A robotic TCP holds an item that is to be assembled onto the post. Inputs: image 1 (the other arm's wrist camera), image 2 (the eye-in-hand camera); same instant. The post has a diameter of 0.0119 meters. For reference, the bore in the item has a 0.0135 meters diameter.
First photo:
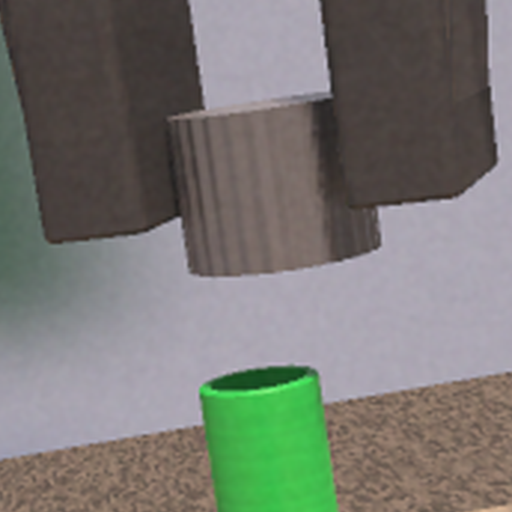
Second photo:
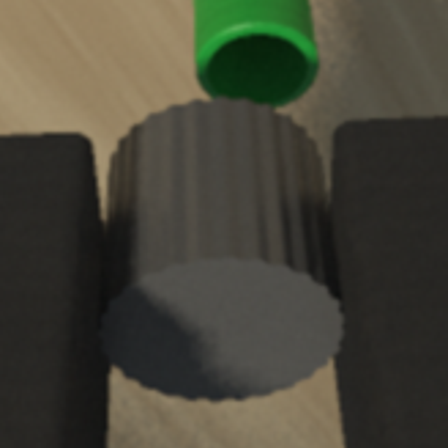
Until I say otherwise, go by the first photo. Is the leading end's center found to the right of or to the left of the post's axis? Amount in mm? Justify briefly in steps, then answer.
Leading end at [285, 257], post at [258, 379]
Gap along the axis ≈ 11.6 mm
Pushed straight on, it lands at [301, 375]
Its miss has a component of 43.0 px to the right
Scale that way ≈ 10.25 px/mm
Offset = 43.0 / 10.25 = 4.2 mm
So: Right, 4.2 mm
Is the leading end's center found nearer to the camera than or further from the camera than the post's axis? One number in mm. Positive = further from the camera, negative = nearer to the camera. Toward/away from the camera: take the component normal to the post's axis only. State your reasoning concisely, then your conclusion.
The first photo: leading end at [285, 257], post at [258, 379]
The second photo: leading end at [215, 172], post at [257, 70]
Let g be the gap along the axis, d the offset away from the first photo's camera, and s the offset to the right in the first photo
s ≈ 4.2 mm
In the first photo it looks 11.1 mm out along the axis: 0.98 g + 0.2 d = 11.1
In the second photo it looks 8.2 mm out along the axis: 0.73 g + 0.67 d + 0.16 s = 8.2
Solving: g = 11.6 mm, d = -1.4 mm
So: -1.4
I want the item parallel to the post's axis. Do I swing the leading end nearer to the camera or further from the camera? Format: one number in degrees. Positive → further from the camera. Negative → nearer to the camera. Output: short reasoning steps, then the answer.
If it were straight, the item would be seen about 82° from end-on
It's seen about 82° from end-on
Its tail end leans 82 - 82 = 0°
So: 0
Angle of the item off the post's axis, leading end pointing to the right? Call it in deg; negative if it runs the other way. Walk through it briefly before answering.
Leading end at [285, 257]
10 mm back along its center line: [270, 153]
If it were straight, that would be at [270, 153]
The difference has a component of 0.0 px to the right
At about 10.63 px/mm, that's 0.0 / 10.63 = 0.0 mm
Its tail end leans asin(0.0 / 10) = 0° that way
So: 0
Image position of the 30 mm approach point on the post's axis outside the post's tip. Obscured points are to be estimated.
[213, 69]
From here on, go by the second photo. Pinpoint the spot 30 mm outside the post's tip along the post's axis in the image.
[285, 382]
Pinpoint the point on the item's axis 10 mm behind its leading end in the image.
[219, 278]
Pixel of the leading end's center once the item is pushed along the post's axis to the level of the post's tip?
[211, 71]
